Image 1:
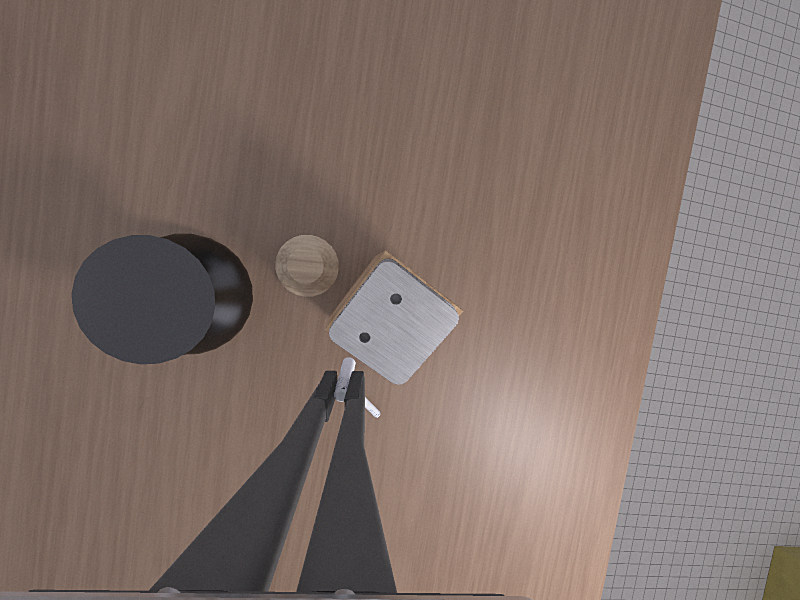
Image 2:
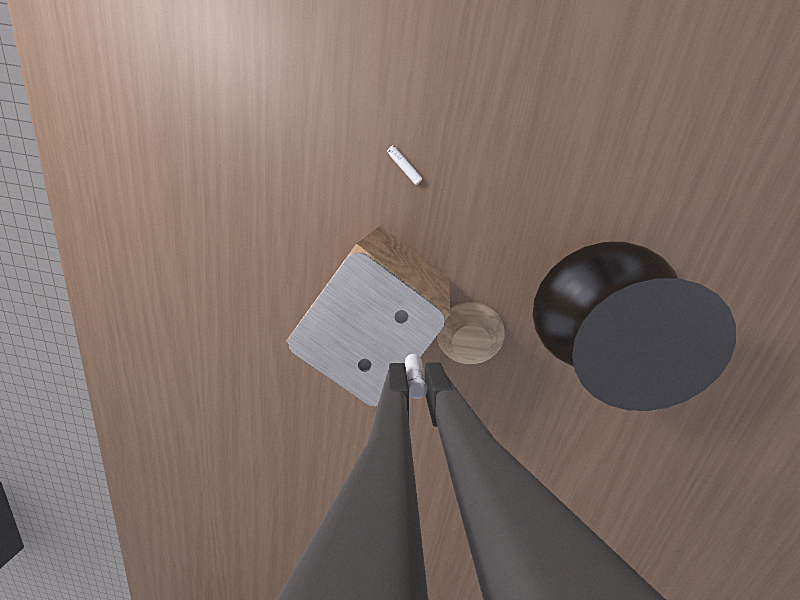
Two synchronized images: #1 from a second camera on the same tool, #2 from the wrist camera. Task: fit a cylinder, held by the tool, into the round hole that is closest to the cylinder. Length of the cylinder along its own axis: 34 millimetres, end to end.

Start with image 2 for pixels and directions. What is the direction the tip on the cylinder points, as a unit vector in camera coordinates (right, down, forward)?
[0.00, -0.11, 0.99]

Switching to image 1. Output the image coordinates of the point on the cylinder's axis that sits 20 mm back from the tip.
[344, 380]

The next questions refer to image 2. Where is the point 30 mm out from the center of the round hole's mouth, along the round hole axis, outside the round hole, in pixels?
[403, 327]

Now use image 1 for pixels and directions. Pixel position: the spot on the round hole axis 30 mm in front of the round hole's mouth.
[360, 354]

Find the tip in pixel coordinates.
[349, 362]

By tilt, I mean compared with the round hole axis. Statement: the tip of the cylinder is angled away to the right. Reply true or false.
false

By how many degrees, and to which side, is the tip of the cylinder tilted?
2° to the left

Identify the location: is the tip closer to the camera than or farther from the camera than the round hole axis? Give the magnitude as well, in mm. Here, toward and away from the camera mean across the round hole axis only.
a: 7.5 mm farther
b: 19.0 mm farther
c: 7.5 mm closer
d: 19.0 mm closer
c

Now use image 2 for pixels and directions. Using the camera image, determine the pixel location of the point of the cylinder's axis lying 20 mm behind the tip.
[415, 376]

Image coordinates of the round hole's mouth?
[401, 316]

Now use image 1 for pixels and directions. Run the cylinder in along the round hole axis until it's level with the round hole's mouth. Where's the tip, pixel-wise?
[360, 326]

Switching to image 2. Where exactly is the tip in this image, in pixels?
[413, 361]

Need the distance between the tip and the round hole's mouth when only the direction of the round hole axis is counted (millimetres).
58.7

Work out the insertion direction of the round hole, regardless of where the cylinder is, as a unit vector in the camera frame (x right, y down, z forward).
[-0.03, -0.14, 0.99]

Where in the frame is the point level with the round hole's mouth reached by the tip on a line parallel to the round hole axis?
[406, 330]

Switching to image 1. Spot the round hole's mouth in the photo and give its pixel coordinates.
[364, 337]

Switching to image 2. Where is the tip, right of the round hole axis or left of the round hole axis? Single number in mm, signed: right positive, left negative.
3.2

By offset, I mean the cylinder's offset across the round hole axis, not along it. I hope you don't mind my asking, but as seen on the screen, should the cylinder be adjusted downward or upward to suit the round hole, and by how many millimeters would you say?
Upward, 8.7 mm

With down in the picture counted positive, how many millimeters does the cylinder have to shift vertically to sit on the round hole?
-8.7 mm
